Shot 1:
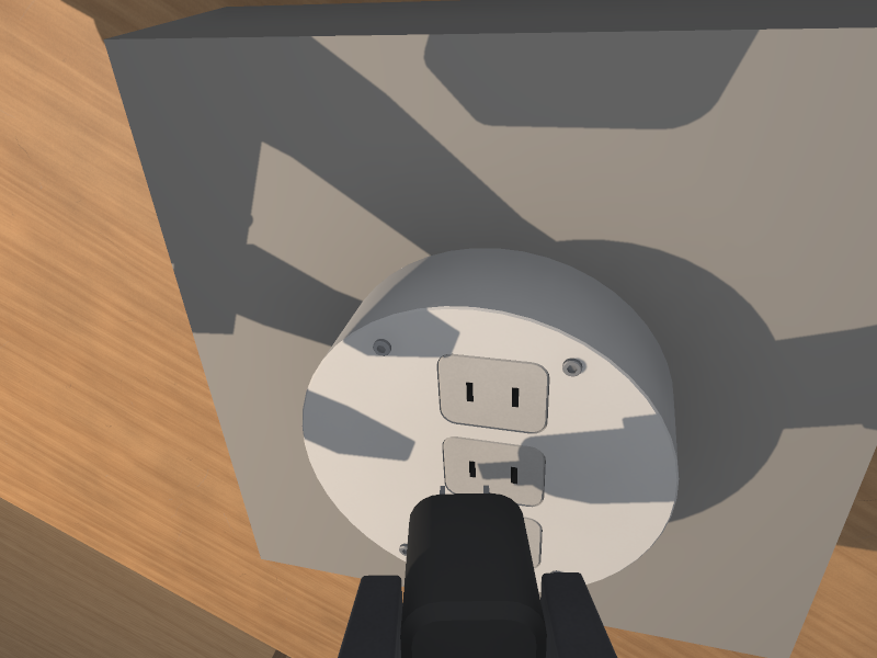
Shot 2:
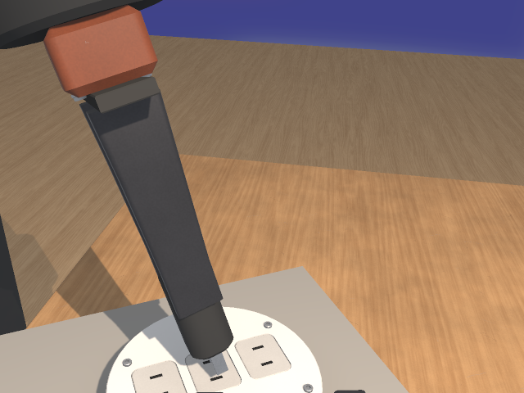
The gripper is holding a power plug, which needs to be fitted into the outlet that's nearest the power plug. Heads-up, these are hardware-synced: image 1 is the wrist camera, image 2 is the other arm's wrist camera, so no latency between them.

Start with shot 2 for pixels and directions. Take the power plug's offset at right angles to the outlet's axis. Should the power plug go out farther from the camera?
Yes
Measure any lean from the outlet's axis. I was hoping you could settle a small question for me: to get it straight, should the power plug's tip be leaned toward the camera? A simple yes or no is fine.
No
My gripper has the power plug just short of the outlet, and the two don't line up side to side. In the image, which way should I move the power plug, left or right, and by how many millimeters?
Left, 3.5 mm
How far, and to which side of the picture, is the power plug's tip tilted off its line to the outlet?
18° to the right
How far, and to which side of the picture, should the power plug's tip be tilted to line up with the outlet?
18° to the left
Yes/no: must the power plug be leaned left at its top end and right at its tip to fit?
no
